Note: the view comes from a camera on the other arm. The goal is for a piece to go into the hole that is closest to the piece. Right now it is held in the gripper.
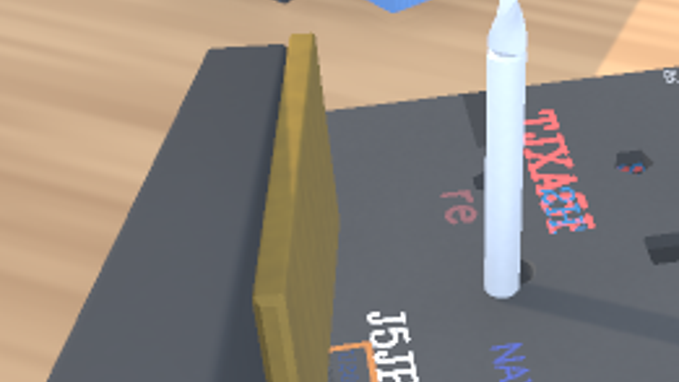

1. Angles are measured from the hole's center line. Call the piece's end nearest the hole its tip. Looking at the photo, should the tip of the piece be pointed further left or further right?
It should be pointed further right.
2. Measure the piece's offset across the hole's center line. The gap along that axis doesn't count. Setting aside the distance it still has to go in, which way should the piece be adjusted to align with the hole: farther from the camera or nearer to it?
Farther
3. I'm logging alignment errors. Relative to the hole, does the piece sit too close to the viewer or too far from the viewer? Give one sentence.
It sits too close to the viewer.
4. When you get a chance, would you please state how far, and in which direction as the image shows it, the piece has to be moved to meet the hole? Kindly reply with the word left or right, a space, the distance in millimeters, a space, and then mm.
right 1.2 mm
